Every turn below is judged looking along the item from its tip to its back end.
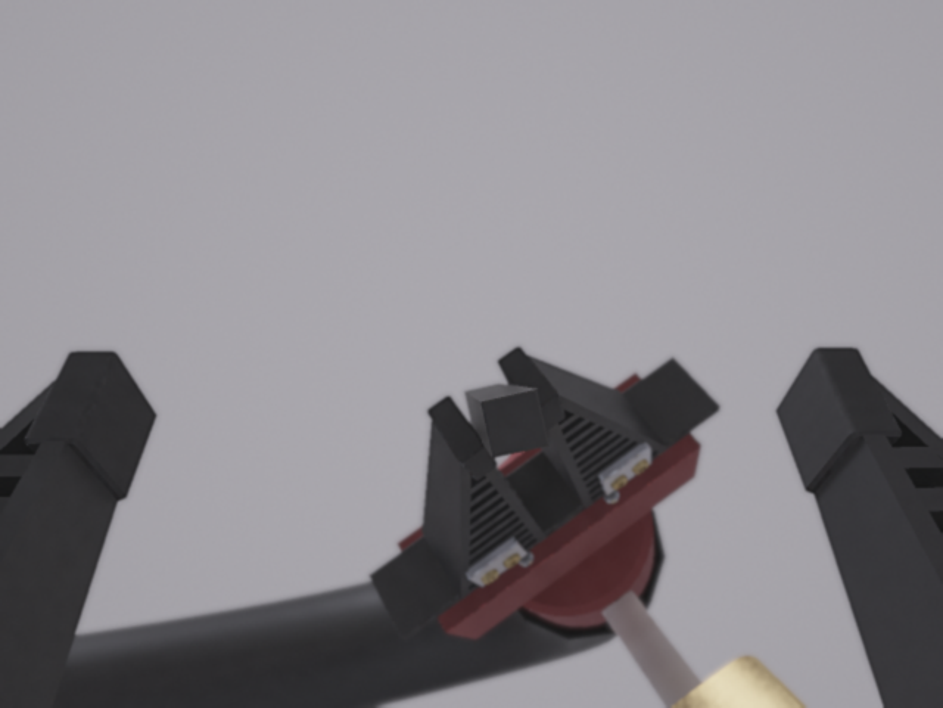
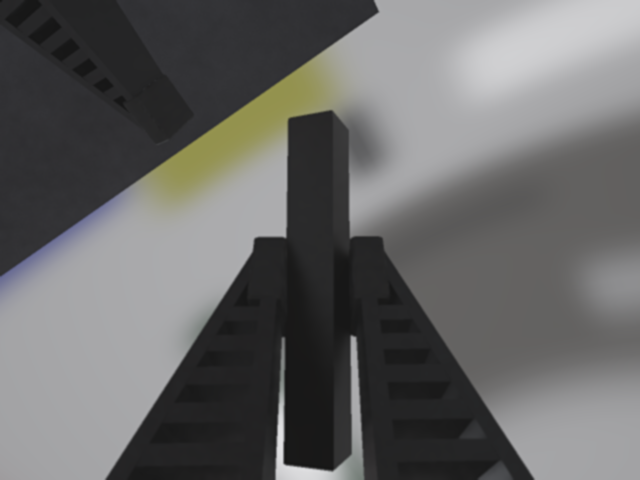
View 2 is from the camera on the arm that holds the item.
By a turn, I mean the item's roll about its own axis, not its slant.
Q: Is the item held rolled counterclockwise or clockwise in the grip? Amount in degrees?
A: 23° clockwise
